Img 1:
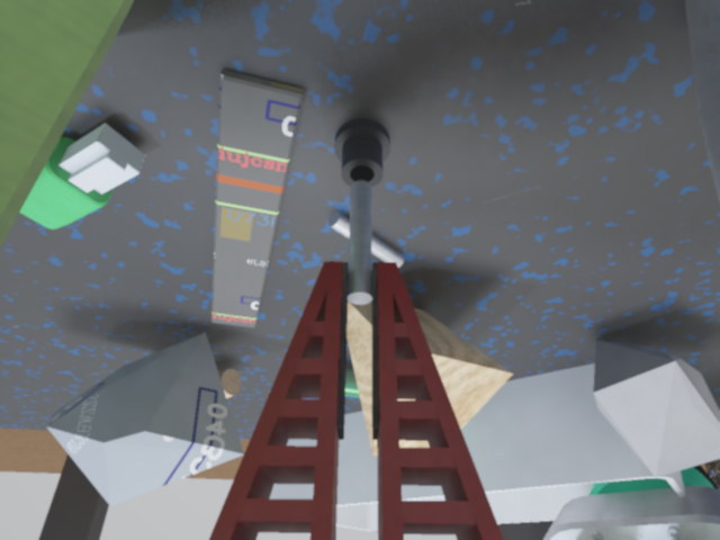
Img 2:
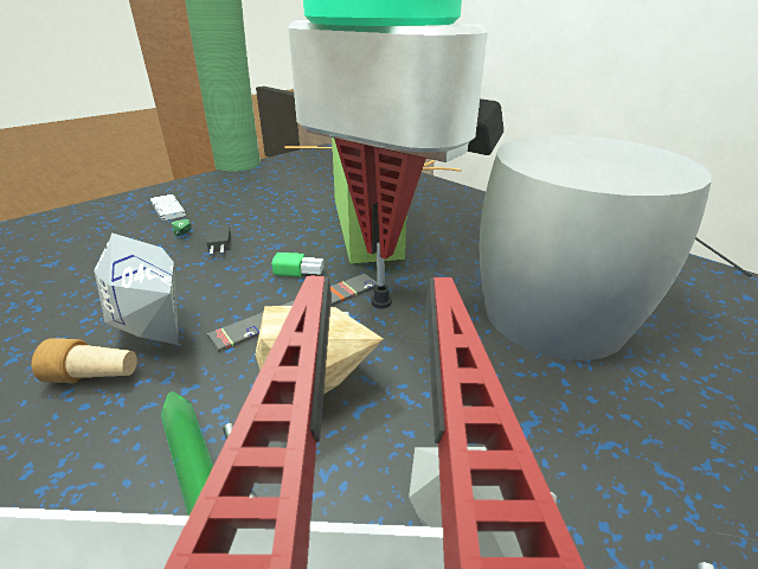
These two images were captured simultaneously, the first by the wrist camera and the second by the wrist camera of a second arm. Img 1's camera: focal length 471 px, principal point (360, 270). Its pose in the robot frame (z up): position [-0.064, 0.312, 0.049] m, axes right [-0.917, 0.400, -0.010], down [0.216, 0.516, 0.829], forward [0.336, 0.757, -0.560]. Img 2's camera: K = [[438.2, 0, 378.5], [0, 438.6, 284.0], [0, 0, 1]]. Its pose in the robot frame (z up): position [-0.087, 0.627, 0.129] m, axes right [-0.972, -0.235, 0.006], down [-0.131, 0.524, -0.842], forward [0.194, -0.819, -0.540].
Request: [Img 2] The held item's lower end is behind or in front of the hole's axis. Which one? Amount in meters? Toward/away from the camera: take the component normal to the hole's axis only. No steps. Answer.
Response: in front, 0.0005 m
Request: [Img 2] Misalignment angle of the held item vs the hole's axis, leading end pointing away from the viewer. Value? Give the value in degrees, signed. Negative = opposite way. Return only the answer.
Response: 0.9
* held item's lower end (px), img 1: (361, 187)
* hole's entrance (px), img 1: (362, 174)
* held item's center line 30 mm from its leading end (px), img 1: (359, 298)
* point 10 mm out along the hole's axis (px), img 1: (361, 205)
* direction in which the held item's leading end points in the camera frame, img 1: [0.01, -0.84, 0.54]
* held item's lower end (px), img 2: (380, 283)
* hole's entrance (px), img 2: (381, 288)
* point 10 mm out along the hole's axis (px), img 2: (381, 275)
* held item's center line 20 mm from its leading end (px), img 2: (380, 258)
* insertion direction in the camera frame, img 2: [-0.01, 0.84, 0.54]
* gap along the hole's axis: 0.0037 m
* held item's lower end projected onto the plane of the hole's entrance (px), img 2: (380, 288)
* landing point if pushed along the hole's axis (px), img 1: (361, 176)
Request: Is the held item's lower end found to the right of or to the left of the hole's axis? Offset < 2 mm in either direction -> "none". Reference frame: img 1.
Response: none
